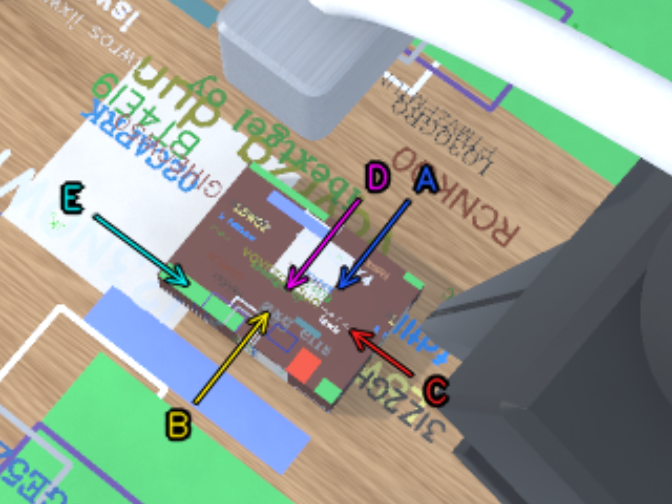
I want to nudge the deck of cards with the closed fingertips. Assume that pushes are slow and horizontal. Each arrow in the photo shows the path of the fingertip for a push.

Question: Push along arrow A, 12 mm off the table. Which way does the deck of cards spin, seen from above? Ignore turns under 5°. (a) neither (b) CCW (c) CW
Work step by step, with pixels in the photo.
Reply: The push goes from [408, 201] to [340, 286].
In the photo, it goes mostly down.
The center of mass is at [290, 285].
The push's line passes right of the center of mass.
Pushing down, right of the center of mass, turns it clockwise.
Answer: c
